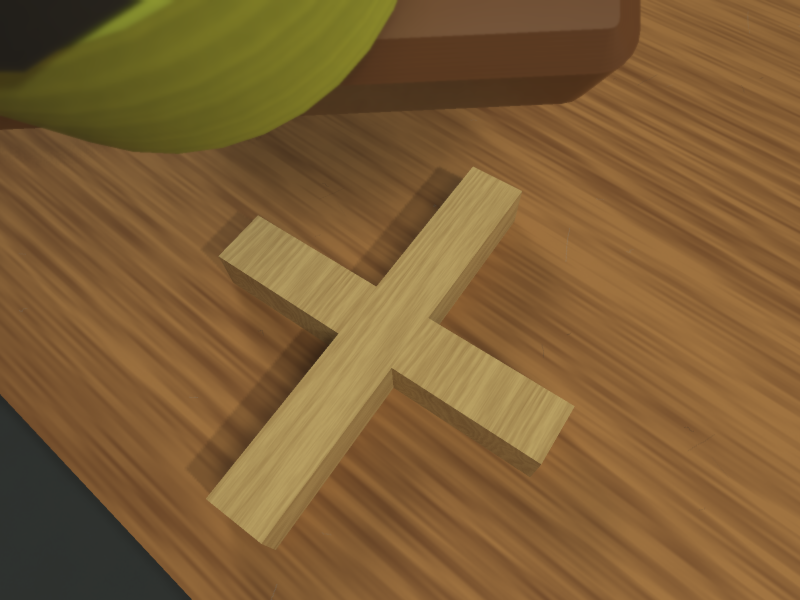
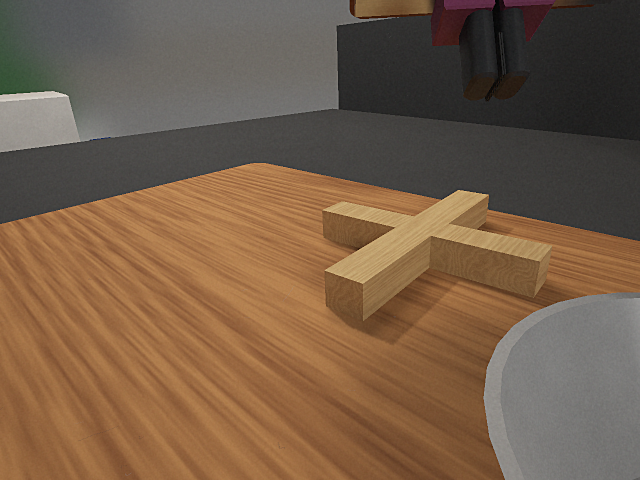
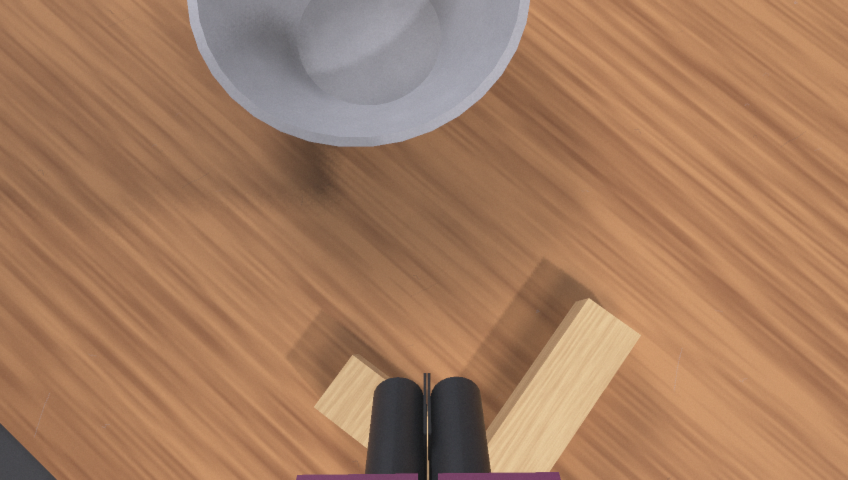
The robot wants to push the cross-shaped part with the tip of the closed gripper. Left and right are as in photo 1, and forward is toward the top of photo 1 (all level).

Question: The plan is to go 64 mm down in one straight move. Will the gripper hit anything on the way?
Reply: No.
